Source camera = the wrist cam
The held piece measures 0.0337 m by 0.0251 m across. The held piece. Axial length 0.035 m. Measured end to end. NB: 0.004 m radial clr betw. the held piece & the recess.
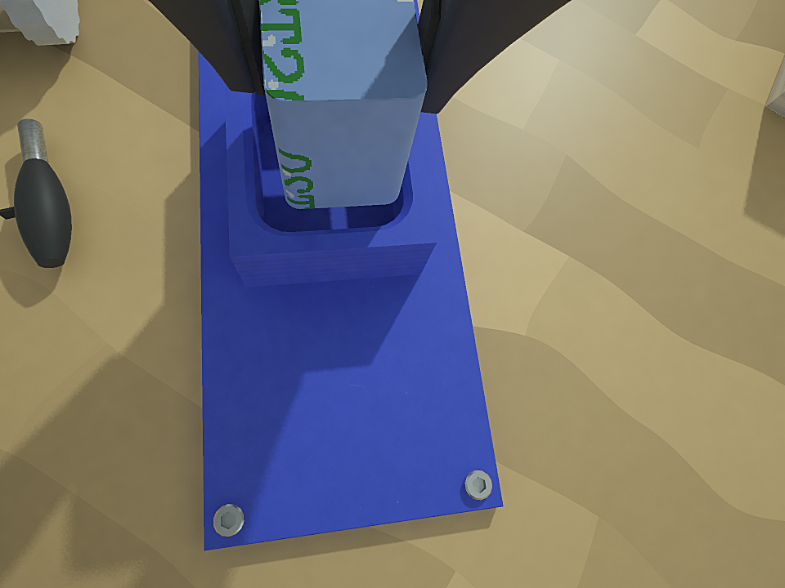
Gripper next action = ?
It's lined up and straight, so push it straight in.
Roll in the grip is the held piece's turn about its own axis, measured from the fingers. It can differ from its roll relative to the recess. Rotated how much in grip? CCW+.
+9°
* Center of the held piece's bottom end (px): [337, 140]
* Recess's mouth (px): [326, 142]
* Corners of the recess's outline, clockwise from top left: [248, 68], [386, 66], [408, 221], [255, 230]
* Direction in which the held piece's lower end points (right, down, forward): [-0.11, 0.29, 0.95]
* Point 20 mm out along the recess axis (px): [325, 80]
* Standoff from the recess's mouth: 0.001 m
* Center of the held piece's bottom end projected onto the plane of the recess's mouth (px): [337, 142]
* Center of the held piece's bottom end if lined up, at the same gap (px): [326, 139]
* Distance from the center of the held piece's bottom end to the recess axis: 0.003 m
